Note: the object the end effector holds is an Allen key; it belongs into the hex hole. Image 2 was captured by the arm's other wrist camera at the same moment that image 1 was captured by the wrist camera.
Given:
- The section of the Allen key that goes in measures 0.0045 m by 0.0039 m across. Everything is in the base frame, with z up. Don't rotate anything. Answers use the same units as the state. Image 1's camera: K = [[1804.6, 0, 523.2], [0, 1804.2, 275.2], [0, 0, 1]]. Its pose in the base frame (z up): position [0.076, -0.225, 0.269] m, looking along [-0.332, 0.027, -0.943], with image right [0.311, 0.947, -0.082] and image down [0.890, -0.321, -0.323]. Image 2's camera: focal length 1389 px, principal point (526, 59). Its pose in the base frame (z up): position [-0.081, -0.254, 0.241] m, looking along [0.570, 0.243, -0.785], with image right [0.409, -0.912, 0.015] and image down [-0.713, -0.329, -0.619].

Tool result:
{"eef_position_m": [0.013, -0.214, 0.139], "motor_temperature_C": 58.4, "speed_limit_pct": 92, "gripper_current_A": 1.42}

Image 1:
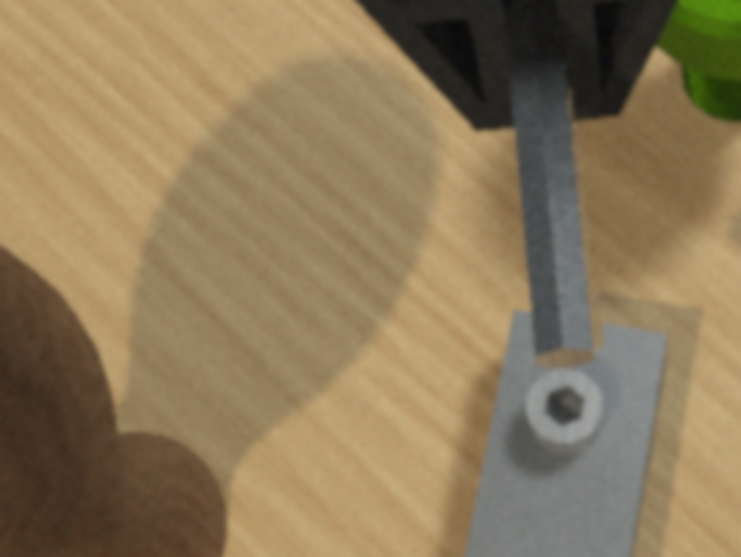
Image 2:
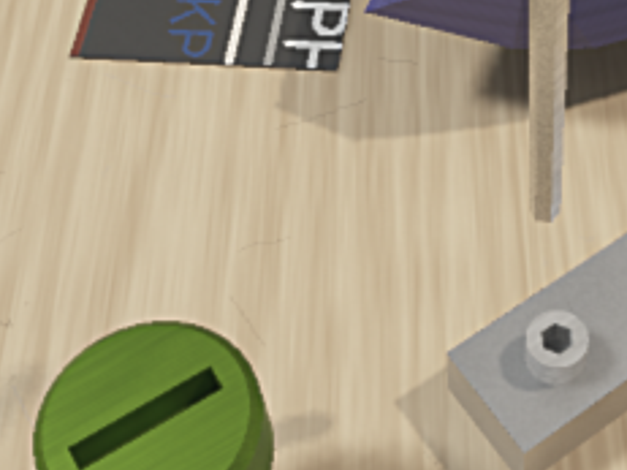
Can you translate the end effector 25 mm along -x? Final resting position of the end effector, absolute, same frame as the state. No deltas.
[-0.012, -0.214, 0.139]
